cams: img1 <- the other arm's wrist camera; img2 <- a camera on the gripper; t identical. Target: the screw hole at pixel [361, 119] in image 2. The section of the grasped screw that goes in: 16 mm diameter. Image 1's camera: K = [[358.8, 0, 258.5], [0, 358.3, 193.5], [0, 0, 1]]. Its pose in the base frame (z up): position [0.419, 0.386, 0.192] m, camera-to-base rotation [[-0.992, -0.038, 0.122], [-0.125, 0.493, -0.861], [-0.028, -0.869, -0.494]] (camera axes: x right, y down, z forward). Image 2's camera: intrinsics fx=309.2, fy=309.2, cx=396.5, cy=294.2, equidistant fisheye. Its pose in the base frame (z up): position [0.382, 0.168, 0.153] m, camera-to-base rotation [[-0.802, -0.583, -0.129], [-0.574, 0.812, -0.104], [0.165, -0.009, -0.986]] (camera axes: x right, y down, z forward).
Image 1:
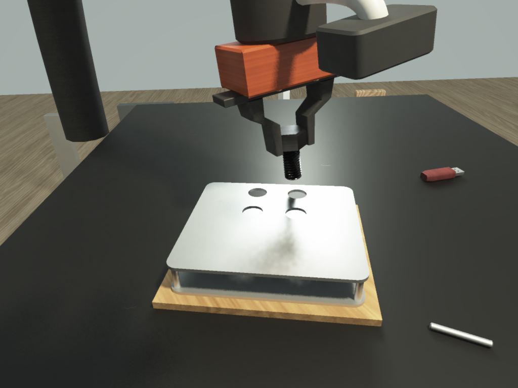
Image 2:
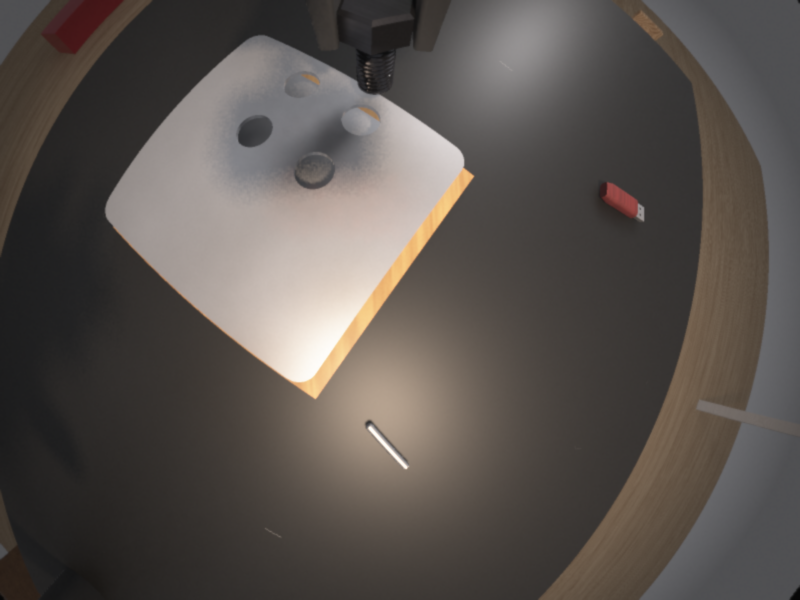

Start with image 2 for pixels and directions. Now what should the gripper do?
Swing the grasped screw's tail end 5 degrees to the right, pivoting on its bottom. Shift the grasped screw 3.7 mm to the left and 14.6 mm nearer to the camera. Then guide it straight in.
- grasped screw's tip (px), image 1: (293, 176)
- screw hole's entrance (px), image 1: (297, 193)
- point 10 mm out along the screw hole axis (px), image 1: (297, 184)
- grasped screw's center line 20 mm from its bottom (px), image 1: (291, 157)
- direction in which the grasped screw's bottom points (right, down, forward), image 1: [0.12, 0.86, 0.50]
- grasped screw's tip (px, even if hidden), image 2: (375, 82)
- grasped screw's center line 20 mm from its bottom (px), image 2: (375, 51)
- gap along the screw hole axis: 10.2 mm
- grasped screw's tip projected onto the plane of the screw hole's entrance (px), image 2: (372, 95)
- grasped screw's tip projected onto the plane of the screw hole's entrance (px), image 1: (292, 186)
